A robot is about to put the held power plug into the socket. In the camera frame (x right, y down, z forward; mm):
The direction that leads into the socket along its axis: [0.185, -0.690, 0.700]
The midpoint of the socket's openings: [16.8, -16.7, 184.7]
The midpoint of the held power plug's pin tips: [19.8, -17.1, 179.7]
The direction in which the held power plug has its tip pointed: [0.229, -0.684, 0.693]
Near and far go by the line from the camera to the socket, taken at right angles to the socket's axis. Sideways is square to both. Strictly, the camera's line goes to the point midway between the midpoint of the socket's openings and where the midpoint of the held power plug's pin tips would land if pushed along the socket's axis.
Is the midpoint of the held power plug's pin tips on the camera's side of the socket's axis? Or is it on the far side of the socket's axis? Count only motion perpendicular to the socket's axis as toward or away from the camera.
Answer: Camera's side
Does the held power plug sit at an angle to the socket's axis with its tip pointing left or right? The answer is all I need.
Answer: Right
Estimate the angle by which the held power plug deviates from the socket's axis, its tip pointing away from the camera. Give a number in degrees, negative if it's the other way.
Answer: 0
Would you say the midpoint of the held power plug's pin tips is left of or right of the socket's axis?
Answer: Right
